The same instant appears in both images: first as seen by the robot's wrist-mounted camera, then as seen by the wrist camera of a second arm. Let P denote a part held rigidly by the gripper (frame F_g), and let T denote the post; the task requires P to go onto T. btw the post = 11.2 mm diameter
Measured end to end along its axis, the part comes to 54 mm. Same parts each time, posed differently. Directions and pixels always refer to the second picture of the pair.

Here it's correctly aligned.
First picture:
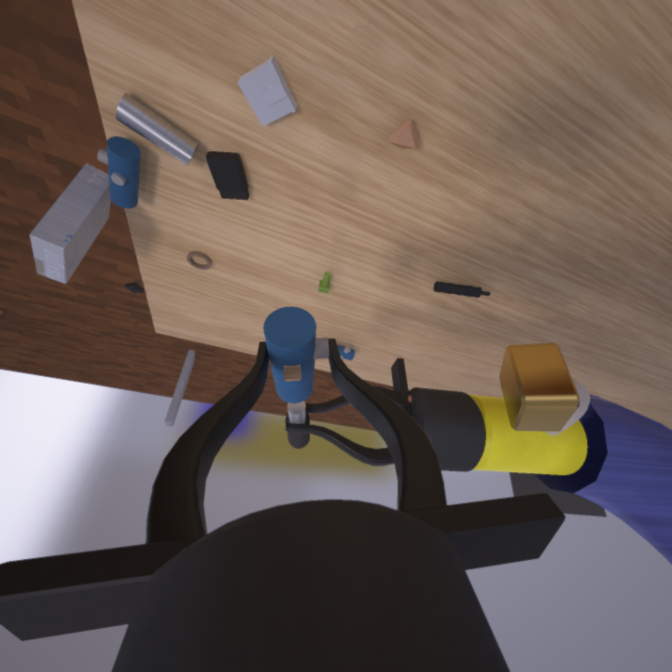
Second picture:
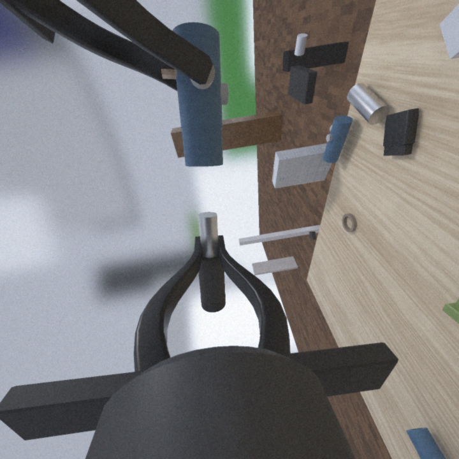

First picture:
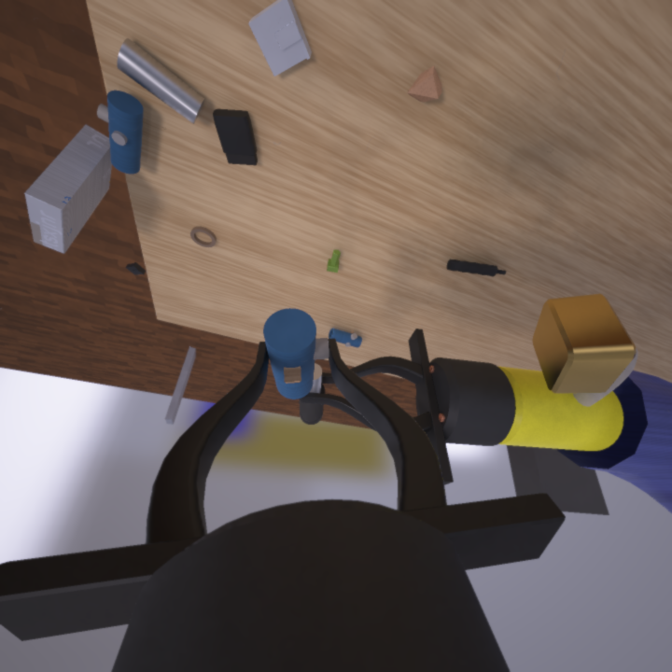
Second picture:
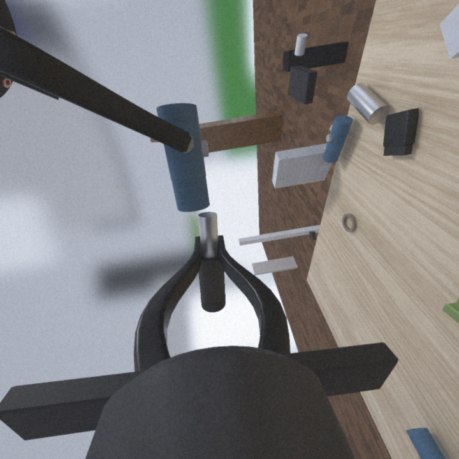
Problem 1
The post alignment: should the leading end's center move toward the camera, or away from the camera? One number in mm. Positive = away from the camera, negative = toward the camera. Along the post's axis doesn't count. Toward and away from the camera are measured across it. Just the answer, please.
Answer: -10

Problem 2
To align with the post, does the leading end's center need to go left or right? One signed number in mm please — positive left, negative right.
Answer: -8

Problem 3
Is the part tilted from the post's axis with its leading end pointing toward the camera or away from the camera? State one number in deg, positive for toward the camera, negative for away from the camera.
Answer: 0

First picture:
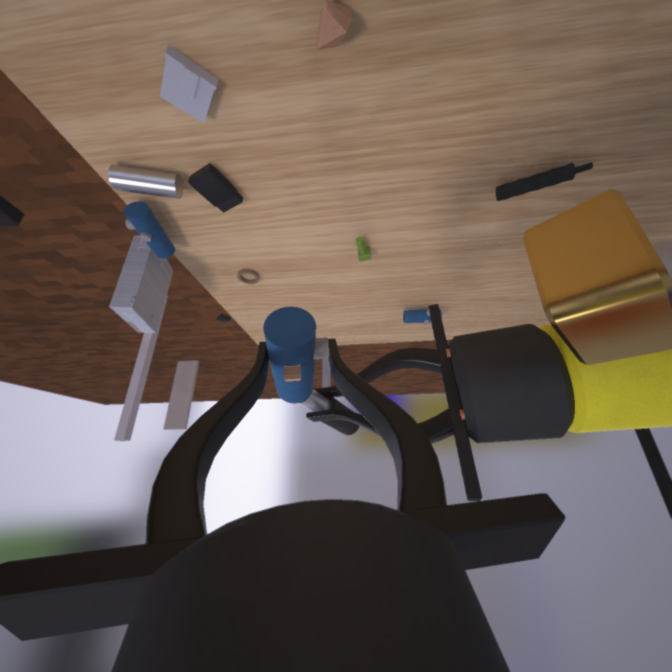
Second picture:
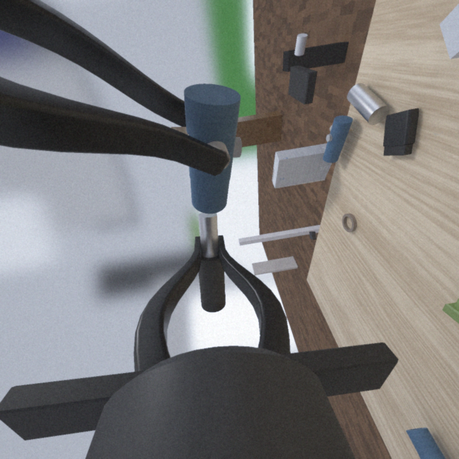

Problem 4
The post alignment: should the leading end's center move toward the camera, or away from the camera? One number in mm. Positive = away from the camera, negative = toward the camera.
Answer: 0

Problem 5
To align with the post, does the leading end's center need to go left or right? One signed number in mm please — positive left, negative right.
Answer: 1

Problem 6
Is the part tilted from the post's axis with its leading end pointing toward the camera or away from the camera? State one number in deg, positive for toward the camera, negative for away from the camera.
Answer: -30
